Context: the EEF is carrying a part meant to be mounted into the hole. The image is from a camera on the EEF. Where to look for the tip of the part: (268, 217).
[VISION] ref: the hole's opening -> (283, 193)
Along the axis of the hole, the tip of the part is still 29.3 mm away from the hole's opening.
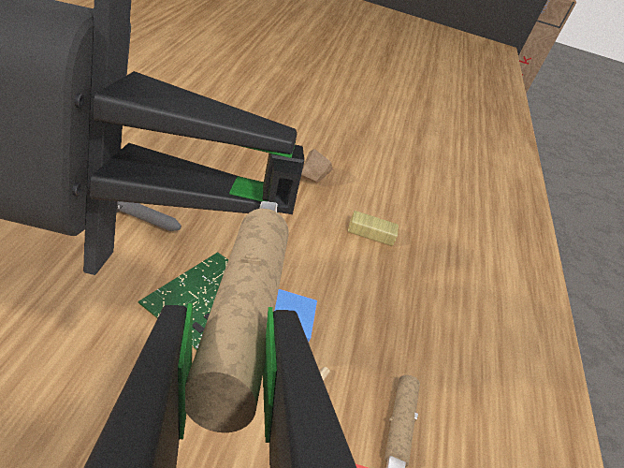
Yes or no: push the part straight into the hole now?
No. Swing the part's rear end 6 degrees to the right, pivoting on its leading end. Turn it 6 degrees clockwise, as seen from its rear end. Move the part 5.2 mm to the right and 4.8 mm away from the viewer. Then slide it straight in.
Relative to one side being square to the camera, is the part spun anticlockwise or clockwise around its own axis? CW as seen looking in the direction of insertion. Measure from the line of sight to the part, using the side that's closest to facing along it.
anticlockwise
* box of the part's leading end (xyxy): [259, 201, 277, 232]
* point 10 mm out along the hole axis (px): (284, 204)
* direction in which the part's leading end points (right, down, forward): [0.15, -0.50, 0.85]
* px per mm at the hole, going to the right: 2.8
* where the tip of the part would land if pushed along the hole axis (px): (268, 181)
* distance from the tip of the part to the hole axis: 7.0 mm
